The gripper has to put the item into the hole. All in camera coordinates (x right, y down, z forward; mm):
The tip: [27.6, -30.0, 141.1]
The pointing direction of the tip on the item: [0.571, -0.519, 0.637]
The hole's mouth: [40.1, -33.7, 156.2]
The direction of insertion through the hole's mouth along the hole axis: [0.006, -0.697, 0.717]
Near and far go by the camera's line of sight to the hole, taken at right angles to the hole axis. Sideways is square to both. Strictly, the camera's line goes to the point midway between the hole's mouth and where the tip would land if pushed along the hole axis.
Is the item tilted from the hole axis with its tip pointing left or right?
right
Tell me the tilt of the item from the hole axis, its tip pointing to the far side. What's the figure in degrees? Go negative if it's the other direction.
18.9
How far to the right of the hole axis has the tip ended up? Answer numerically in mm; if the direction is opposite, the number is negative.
-9
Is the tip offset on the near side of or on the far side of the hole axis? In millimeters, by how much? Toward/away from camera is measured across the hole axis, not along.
12 mm to the near side
